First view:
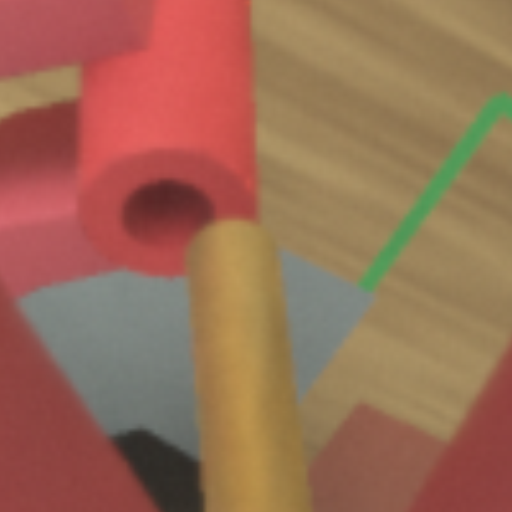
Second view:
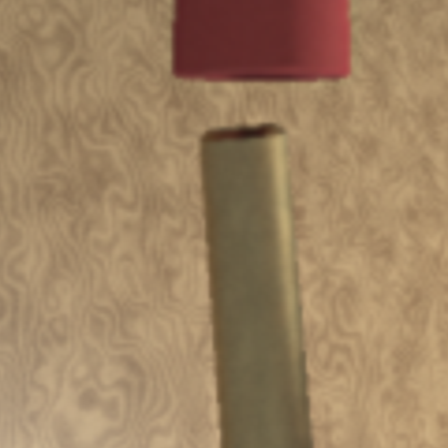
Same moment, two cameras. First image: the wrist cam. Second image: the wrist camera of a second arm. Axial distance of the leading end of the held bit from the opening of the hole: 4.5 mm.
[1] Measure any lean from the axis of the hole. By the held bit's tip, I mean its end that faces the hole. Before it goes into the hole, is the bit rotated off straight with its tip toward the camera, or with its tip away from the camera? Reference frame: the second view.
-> It's rotated with its tip toward the camera.

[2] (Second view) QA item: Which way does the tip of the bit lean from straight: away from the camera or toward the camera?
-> The tip leans 4° toward the camera.

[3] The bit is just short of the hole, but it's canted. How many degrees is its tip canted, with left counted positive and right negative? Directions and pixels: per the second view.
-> +5°

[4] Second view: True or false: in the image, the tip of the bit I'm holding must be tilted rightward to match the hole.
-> True

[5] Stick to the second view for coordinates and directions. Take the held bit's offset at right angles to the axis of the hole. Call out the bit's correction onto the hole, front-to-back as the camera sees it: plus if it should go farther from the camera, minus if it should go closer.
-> -5.6 mm
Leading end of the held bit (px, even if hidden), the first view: (231,251)
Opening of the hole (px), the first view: (168,216)
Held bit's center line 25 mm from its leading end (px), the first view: (252,451)
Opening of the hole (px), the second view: (261,77)
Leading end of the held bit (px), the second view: (242,127)
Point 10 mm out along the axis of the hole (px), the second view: (261,185)
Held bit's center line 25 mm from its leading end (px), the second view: (262,393)
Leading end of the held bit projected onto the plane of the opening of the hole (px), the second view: (242,81)
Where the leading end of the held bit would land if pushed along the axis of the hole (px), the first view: (230,215)

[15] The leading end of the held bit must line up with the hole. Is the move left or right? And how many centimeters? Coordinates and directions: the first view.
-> Left, 0.59 cm
